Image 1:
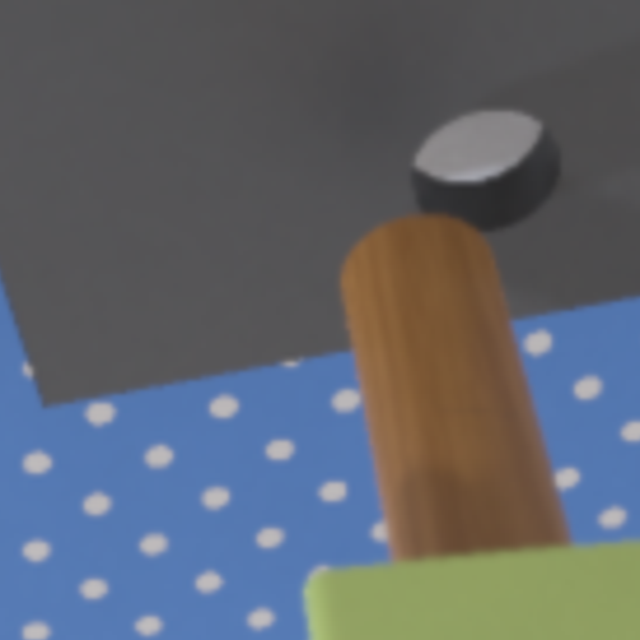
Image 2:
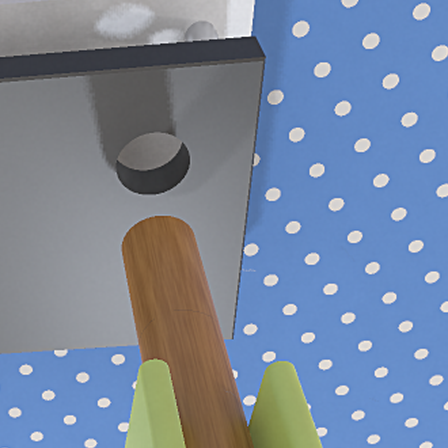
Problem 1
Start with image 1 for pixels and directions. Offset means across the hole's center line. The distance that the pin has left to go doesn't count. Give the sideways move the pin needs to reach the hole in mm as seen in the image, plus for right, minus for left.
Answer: +6.6 mm
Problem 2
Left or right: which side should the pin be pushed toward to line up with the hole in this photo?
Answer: right
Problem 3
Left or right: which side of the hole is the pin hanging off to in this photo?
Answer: left
